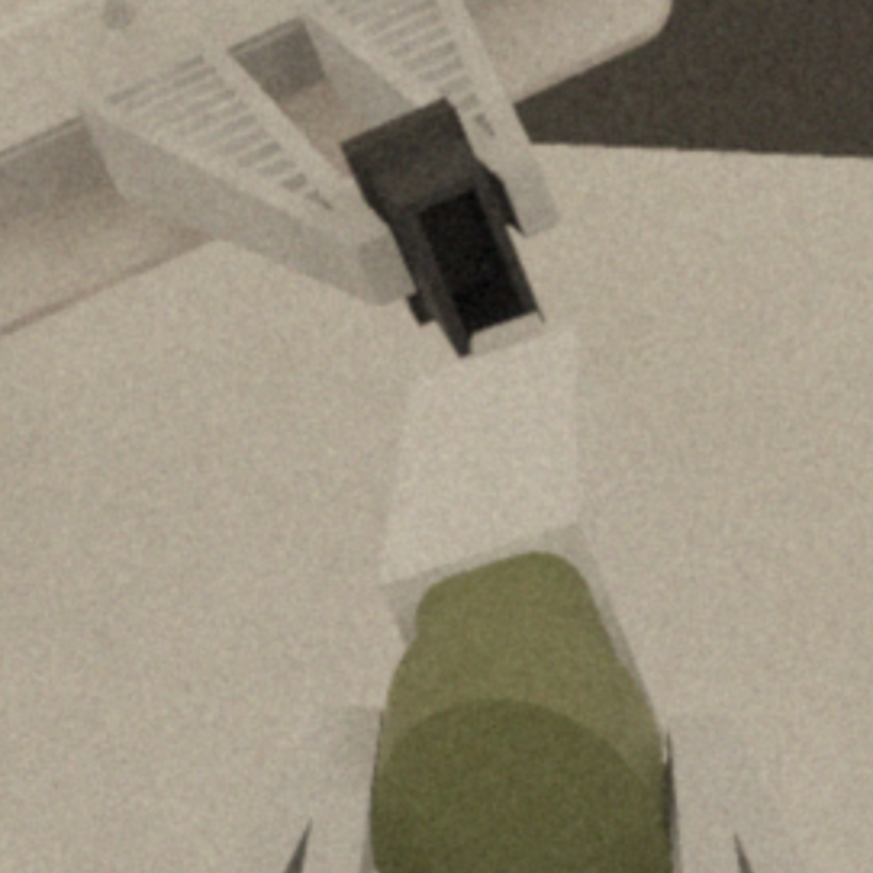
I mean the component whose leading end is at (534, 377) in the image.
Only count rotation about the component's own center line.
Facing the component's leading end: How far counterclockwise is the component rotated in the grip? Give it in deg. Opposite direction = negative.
-22
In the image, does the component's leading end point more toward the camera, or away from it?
Away
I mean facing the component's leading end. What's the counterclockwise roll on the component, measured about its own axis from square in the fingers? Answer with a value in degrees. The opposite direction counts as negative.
-22
